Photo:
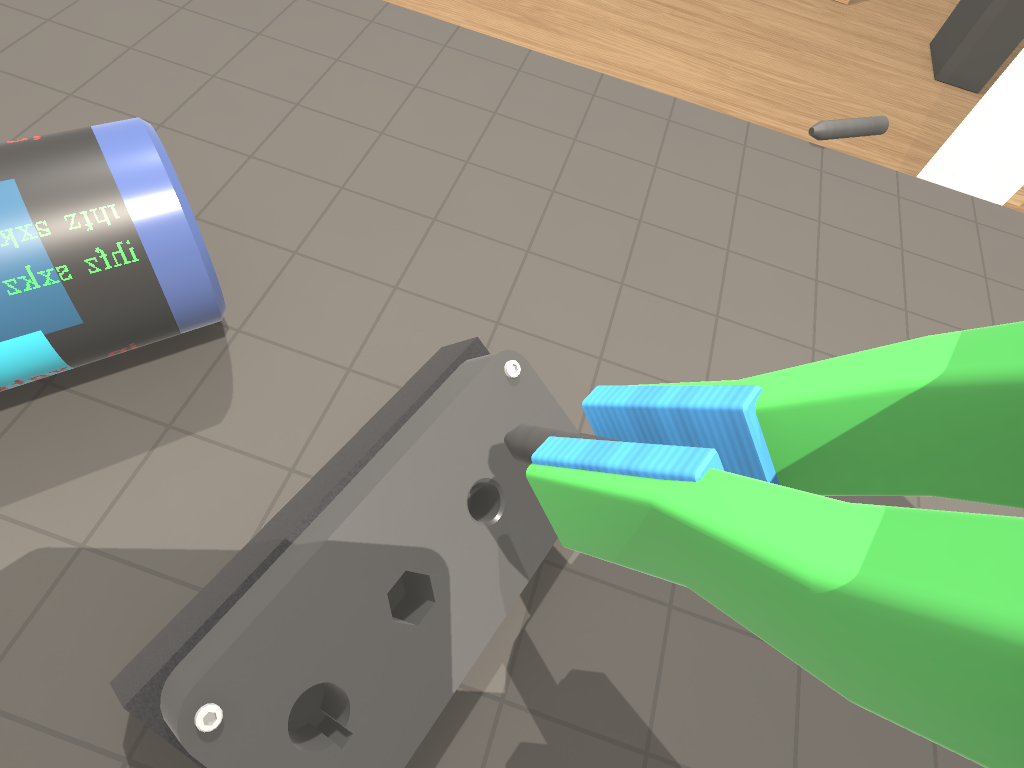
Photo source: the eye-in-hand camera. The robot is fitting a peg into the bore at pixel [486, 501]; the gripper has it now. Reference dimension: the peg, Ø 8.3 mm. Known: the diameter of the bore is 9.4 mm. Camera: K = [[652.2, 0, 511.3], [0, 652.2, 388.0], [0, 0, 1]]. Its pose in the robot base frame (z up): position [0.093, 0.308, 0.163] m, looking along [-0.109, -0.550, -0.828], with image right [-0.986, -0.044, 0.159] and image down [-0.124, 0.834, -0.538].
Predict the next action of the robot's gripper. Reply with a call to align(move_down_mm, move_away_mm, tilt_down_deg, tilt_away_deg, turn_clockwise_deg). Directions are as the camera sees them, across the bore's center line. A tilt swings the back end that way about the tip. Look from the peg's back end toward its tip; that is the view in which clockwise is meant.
align(13.6, 2.2, -11, -1, 0)
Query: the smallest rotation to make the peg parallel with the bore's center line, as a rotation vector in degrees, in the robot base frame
[9, 4, 4]
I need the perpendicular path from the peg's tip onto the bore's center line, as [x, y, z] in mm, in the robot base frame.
[-3.5, 11.5, -6.7]
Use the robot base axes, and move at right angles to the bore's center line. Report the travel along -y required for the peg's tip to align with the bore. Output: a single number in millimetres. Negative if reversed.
-11.5
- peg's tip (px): (510, 439)
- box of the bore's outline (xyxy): [469, 481, 502, 522]
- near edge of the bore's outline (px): (469, 502)
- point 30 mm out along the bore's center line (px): (578, 506)
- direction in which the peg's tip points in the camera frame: [-0.62, -0.08, 0.78]
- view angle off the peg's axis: 39 degrees
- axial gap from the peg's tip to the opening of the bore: 12.1 mm
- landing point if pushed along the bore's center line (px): (477, 441)
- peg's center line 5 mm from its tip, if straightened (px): (525, 438)
